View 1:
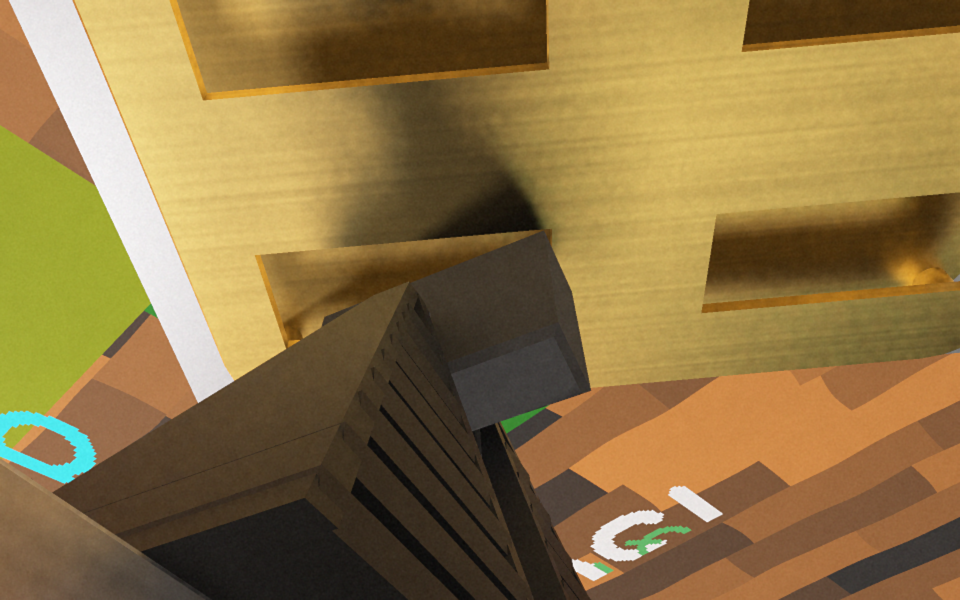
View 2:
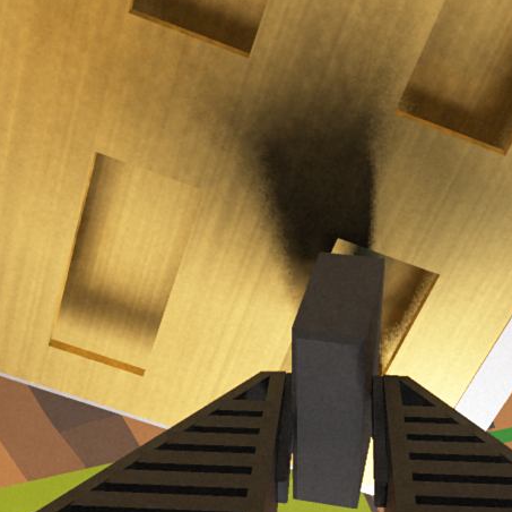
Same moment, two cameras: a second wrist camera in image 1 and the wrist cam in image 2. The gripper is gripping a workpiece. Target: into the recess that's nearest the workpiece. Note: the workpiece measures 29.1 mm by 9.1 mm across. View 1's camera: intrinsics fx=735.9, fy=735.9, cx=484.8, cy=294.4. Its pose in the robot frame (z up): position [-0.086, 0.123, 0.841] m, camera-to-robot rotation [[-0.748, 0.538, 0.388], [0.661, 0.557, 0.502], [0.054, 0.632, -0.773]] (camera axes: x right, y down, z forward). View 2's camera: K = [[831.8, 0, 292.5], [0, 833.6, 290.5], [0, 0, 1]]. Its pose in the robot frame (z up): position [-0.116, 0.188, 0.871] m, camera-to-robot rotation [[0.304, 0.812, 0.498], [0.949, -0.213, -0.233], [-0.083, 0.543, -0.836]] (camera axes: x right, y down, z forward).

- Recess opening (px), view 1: [411, 292]
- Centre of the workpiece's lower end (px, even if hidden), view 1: [447, 300]
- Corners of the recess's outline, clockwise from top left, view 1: [254, 255], [551, 228], [553, 326], [286, 350]
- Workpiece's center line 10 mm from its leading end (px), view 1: [443, 349]
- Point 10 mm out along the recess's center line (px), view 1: [409, 347]
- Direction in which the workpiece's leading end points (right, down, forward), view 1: [0.00, -0.54, 0.84]
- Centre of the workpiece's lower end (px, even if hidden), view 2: [349, 337]
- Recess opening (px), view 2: [343, 349]
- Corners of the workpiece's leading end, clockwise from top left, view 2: [326, 254], [379, 260], [370, 411], [323, 405]
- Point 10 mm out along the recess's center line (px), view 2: [340, 391]
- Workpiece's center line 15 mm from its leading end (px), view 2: [332, 402]
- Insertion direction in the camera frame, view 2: [0.08, -0.54, 0.84]
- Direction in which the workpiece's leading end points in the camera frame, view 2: [0.21, -0.53, 0.82]
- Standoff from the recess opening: 2.9 mm
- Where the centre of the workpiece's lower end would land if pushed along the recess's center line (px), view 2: [350, 325]
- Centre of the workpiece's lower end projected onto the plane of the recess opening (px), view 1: [446, 285]
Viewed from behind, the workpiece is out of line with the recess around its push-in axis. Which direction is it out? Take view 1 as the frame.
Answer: Counterclockwise
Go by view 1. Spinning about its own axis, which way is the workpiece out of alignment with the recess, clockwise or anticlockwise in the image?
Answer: It's out anticlockwise.
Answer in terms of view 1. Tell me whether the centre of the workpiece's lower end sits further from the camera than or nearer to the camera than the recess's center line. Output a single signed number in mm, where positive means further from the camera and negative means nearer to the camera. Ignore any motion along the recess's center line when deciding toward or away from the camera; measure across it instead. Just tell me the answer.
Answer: -1.2
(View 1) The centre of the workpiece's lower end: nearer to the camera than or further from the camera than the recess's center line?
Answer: Nearer
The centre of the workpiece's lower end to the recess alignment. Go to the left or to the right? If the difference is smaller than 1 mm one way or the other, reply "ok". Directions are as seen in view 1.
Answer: Left
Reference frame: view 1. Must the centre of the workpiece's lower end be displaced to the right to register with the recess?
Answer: No
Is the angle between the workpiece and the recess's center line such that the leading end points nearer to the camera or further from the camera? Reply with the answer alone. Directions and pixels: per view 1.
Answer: Further
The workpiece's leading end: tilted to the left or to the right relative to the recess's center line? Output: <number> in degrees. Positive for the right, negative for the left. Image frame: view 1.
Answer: 3
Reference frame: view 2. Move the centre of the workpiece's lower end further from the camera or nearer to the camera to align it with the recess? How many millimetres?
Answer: 4.5 mm further
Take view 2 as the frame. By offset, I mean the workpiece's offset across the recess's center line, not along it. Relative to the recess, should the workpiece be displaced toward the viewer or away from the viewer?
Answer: Away from the viewer
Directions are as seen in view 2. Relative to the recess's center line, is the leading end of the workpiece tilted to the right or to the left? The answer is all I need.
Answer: Right
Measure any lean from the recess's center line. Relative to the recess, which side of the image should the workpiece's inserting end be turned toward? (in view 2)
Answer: Left
